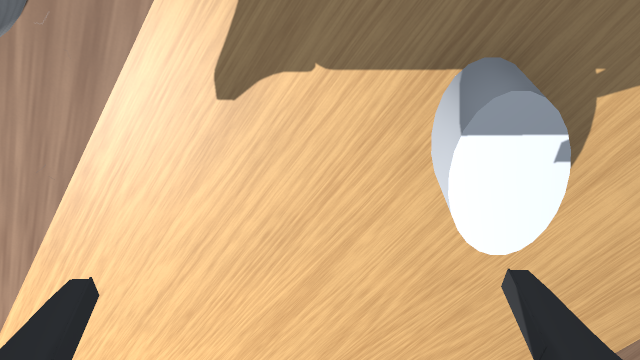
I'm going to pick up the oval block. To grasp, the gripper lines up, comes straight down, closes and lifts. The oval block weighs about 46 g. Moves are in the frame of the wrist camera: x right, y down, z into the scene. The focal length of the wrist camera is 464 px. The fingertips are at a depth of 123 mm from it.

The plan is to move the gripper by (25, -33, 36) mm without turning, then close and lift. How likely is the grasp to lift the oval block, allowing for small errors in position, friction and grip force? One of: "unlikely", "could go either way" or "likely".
unlikely

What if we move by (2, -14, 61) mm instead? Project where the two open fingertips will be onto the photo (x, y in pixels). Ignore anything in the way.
(177, 215) and (449, 211)

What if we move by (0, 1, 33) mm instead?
(143, 267) and (465, 261)
